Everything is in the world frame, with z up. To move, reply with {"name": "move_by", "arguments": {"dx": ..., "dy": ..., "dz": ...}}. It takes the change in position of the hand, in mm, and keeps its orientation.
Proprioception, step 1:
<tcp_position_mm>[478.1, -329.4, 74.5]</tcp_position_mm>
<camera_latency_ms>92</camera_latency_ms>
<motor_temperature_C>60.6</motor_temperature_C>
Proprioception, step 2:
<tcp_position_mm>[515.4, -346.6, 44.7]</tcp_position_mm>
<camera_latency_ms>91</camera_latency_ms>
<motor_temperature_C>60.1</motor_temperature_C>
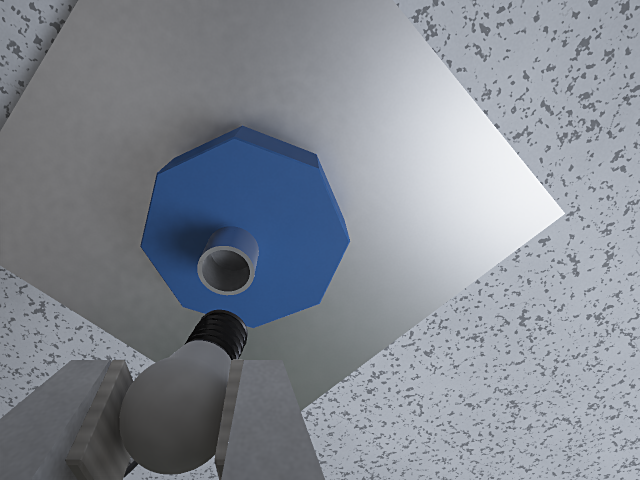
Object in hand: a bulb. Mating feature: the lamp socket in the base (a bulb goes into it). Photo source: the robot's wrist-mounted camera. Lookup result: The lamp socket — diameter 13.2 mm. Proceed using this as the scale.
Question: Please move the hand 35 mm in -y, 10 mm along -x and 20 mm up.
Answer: {"name": "move_by", "arguments": {"dx": -10.0, "dy": -35.0, "dz": 20.0}}

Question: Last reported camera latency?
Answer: 91 ms

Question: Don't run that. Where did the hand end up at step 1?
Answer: [478.1, -329.4, 74.5]
